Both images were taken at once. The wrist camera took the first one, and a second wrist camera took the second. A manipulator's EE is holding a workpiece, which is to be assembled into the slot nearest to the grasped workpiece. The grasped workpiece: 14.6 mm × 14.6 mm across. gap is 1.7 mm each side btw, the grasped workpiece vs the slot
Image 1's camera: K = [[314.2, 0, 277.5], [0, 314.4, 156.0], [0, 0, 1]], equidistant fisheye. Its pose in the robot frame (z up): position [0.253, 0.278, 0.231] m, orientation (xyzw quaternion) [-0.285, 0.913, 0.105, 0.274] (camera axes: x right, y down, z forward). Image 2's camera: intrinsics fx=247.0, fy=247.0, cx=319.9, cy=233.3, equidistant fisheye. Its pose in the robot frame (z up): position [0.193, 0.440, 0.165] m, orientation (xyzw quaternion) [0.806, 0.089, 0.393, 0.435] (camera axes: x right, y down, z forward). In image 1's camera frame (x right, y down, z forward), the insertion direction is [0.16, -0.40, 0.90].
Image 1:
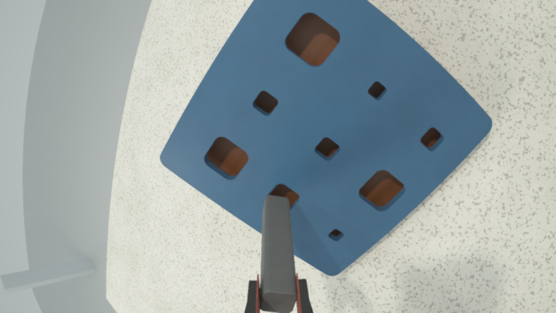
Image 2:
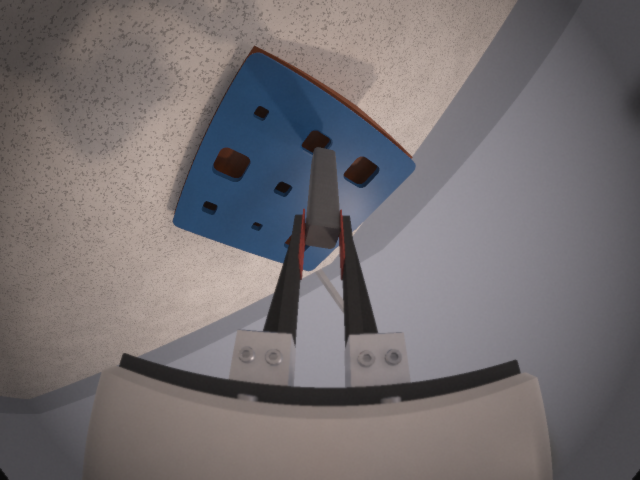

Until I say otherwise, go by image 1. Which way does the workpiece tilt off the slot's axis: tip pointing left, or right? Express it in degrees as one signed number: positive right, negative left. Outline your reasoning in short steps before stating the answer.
Tip at (275, 205)
50 mm back along its center line: (277, 261)
If it were straight, that would be at (258, 260)
The difference has a component of 17.8 px right
At about 2.07 px/mm, that's 17.8 / 2.07 = 8.6 mm
Its tail end leans asin(8.6 / 50) = 10° that way, so its tip points left
Answer: -10
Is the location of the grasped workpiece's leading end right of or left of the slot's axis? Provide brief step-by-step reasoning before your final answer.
Tip at (275, 205), slot at (283, 199)
Gap along the axis ≈ 14.0 mm
Pushed straight in, it lands at (279, 194)
Its miss has a component of 5.3 px left
Scale that way ≈ 1.53 px/mm
Offset = 5.3 / 1.53 = 3.5 mm
Answer: left
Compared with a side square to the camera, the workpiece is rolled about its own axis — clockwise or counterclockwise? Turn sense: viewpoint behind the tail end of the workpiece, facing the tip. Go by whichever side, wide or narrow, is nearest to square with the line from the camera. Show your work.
Across its tip, its midline runs from (264, 204) to (286, 207)
Square to the camera, that would run from (264, 205) to (286, 205)
So it's rolled about 12° clockwise
Answer: clockwise
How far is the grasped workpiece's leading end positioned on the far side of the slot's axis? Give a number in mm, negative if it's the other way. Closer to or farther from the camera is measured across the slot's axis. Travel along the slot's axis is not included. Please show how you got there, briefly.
Image 1: tip at (275, 205), slot at (283, 199)
Image 2: tip at (323, 157), slot at (316, 144)
Let g be the gap along the axis, d the offset away from image 1's camera, and s the offset to the right in image 1
s ≈ -3.5 mm
In image 1 it looks 5.0 mm out along the axis: 0.54 g + 0.84 d + 0.01 s = 5.0
In image 2 it looks 10.0 mm out along the axis: 0.44 g - 0.76 d - 0.48 s = 10.0
Solving: g = 13.9 mm, d = -2.9 mm
Answer: -2.9
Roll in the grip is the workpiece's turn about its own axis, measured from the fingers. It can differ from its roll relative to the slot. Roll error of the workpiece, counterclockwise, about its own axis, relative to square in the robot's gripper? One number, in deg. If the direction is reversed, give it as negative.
-12
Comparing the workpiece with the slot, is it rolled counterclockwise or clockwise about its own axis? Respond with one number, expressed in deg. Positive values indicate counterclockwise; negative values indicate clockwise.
25
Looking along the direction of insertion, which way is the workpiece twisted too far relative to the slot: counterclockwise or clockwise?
counterclockwise
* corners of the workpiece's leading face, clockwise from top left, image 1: (266, 194), (288, 198), (284, 215), (263, 212)
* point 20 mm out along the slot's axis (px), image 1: (278, 216)
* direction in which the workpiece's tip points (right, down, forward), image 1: [-0.02, -0.41, 0.91]
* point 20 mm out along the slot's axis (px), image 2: (321, 156)
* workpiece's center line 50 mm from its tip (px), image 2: (322, 201)
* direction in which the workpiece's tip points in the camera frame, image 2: [0.02, -0.71, 0.71]
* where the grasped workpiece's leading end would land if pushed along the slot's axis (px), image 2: (320, 148)
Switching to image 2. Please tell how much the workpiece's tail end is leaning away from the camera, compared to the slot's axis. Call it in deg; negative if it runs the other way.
-4
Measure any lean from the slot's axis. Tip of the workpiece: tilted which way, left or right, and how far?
9° to the right
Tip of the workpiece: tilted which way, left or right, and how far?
9° to the right
